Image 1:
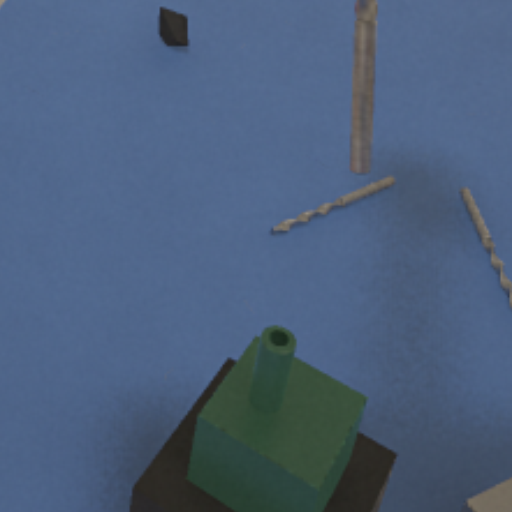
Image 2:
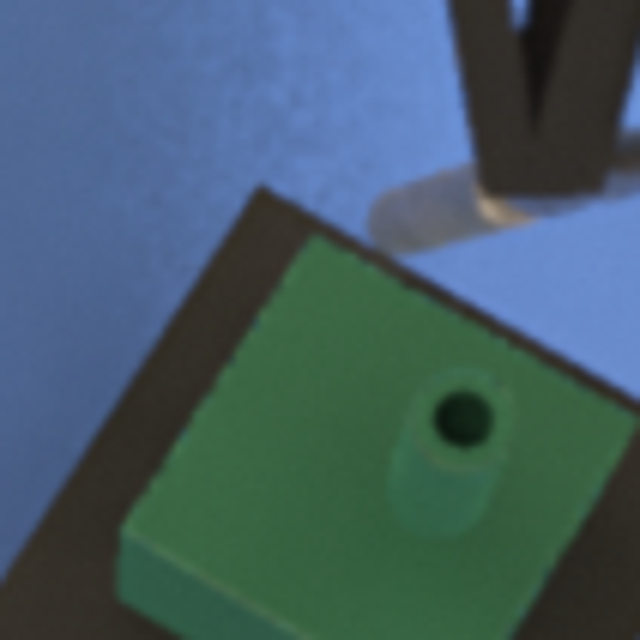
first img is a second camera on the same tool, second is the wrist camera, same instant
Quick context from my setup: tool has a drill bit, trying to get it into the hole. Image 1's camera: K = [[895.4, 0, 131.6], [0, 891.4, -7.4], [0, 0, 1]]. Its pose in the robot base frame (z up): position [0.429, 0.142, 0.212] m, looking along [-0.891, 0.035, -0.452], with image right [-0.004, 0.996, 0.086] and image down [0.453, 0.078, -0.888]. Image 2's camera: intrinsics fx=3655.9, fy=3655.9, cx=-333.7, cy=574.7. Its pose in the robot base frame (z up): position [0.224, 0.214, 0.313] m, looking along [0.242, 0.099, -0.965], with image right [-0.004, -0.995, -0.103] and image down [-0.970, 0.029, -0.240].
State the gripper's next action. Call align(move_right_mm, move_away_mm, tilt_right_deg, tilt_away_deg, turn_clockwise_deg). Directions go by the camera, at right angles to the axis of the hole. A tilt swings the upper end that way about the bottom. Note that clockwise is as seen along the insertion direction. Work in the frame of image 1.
align(-7.6, -3.5, 11, -13, 0)
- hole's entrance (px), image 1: [279, 338]
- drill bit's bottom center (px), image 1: [360, 171]
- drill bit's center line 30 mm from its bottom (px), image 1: [365, 15]
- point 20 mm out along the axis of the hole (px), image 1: [295, 266]
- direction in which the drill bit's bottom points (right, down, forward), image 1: [0.01, 0.98, 0.19]
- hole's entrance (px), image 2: [464, 419]
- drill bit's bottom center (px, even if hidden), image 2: [399, 222]
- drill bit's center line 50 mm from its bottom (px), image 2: [626, 152]
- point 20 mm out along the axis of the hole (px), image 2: [497, 331]
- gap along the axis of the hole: 44 mm
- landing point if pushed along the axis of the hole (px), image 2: [342, 434]
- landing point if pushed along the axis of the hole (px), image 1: [317, 337]
